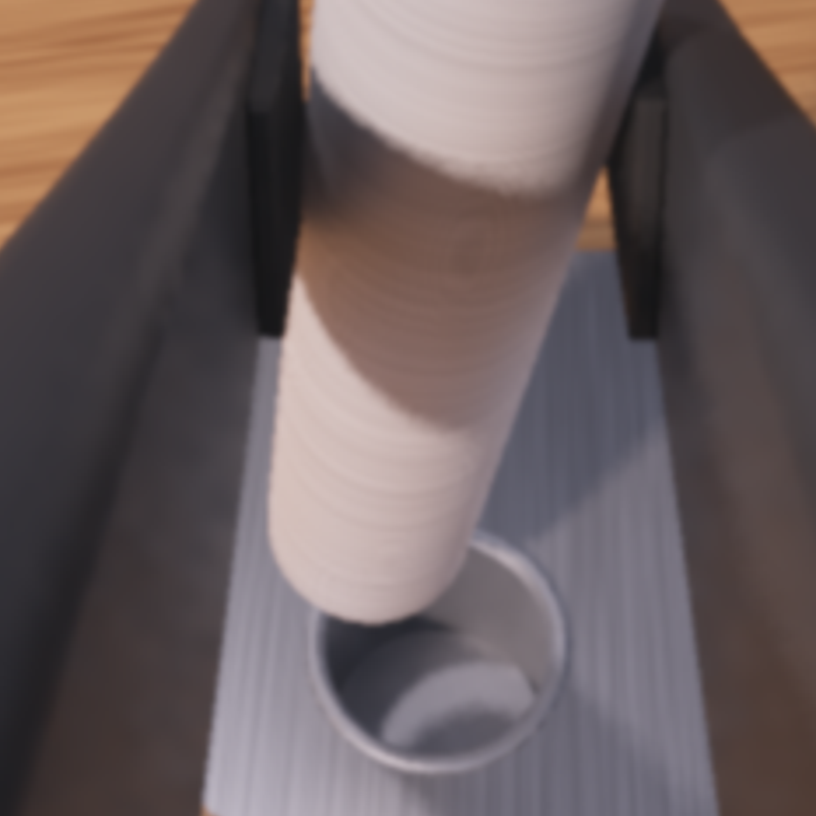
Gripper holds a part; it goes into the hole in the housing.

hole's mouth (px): (435, 637)
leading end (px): (369, 518)
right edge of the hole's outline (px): (547, 633)
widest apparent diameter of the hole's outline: 225 px
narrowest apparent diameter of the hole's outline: 211 px
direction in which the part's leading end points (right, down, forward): [-0.07, 0.59, 0.81]
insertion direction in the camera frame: [0.04, 0.73, 0.68]
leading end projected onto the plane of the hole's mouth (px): (376, 621)
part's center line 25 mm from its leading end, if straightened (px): (360, 374)
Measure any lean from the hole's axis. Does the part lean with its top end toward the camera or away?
toward
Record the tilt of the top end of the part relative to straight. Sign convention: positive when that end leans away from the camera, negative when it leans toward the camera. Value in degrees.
-11.2°
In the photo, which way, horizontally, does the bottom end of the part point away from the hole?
Left
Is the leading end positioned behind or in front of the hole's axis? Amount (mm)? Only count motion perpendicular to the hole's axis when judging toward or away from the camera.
2.2 mm behind
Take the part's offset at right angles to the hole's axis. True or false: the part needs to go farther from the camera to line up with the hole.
False
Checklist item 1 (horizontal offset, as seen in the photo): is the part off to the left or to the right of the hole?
Left
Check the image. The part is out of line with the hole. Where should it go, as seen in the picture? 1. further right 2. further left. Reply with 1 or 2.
1
